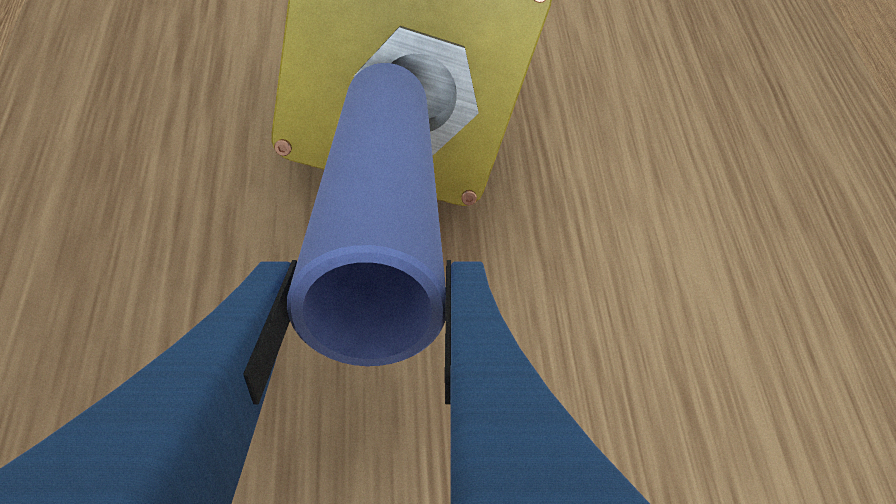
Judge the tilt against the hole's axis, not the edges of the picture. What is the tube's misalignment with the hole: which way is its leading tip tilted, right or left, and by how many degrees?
Left, 3 degrees
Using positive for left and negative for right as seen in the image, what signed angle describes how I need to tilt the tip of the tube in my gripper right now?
-3°
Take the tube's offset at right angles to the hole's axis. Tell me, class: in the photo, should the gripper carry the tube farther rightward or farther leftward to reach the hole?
It should carry it farther rightward.
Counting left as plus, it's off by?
10 mm
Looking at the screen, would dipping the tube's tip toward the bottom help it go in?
Yes
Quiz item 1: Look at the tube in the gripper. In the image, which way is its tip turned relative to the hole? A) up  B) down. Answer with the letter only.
A
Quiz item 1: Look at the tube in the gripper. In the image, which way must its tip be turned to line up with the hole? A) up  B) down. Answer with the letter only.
B
